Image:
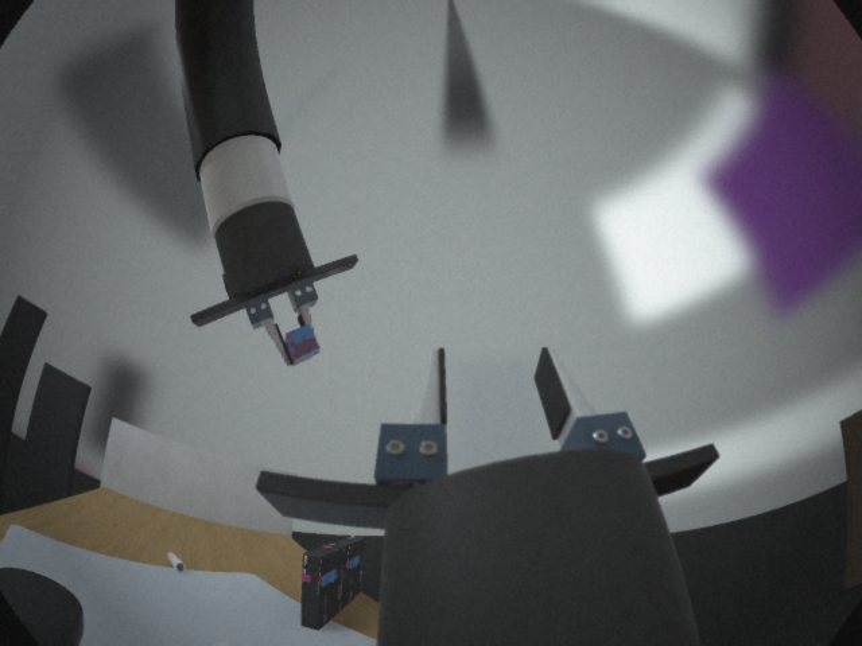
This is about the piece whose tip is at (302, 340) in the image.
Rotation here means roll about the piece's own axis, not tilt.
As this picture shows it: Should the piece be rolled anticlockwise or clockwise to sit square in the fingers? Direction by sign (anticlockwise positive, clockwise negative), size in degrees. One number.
0
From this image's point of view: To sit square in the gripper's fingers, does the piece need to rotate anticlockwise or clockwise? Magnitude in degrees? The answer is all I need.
0 degrees
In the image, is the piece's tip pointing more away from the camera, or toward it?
Toward
